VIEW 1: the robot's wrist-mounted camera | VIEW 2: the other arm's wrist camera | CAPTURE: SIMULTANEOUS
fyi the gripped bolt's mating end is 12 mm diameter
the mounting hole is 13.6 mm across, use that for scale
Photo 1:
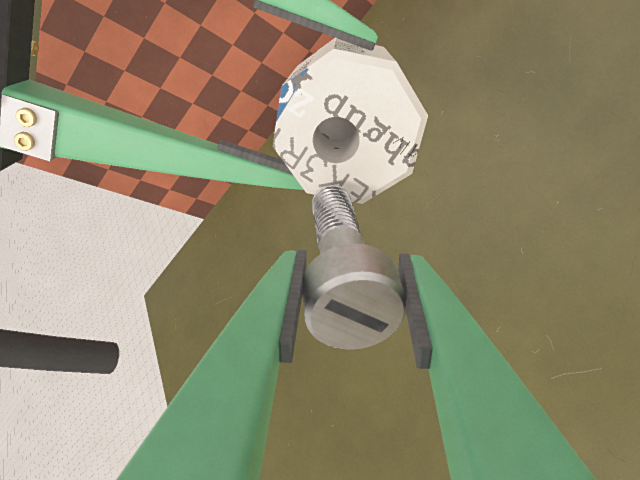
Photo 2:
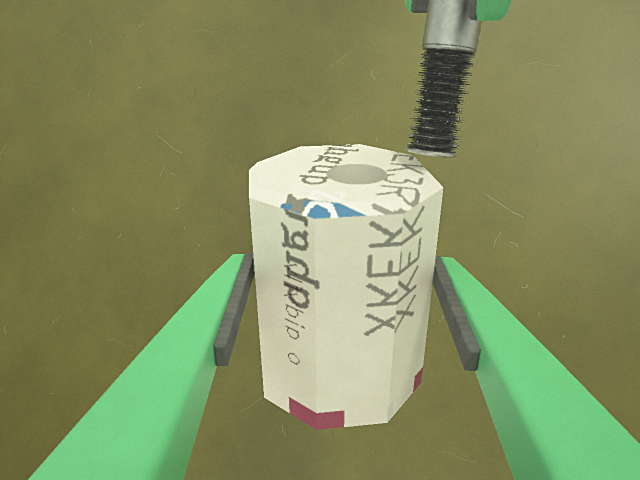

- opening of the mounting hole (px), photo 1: (336, 140)
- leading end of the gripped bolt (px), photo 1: (331, 201)
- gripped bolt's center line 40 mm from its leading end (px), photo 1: (350, 288)
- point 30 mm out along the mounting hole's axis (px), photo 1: (333, 171)
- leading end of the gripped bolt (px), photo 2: (431, 153)
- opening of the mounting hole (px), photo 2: (356, 173)
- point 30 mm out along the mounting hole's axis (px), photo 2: (360, 28)
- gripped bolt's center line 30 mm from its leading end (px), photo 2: (455, 11)
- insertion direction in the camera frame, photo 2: [0.01, 0.89, 0.46]
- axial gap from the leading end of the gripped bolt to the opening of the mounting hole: 3.2 mm
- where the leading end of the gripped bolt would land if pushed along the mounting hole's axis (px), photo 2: (429, 167)
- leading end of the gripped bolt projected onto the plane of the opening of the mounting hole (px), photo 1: (331, 197)

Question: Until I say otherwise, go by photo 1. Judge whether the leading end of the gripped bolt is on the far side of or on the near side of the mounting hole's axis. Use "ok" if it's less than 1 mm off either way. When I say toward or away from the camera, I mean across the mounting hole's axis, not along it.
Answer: far side

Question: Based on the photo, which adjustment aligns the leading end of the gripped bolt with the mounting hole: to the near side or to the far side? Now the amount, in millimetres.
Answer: near side, 17.6 mm

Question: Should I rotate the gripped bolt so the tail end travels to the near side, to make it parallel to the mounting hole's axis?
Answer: yes

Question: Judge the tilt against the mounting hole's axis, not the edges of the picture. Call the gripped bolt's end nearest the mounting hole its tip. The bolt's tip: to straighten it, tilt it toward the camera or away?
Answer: Away, by 9°.

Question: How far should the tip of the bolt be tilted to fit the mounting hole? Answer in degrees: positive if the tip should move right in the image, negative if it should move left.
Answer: +9°

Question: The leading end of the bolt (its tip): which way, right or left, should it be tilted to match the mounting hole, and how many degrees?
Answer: Right, 9°

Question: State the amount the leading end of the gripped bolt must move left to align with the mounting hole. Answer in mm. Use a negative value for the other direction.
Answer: -0.1
